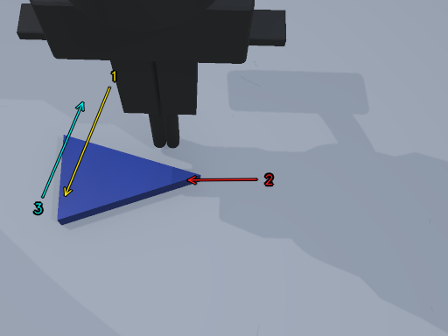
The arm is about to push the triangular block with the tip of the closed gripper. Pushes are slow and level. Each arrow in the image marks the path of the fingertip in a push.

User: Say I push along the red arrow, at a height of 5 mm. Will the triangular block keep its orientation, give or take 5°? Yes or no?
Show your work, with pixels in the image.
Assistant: The push goes from (256, 179) to (188, 180).
In the image, it goes mostly left.
The center of mass is at (108, 179).
The push's line passes through the center of mass.
Pushing left, through the center of mass, slides it with almost no turn.
Answer: Yes
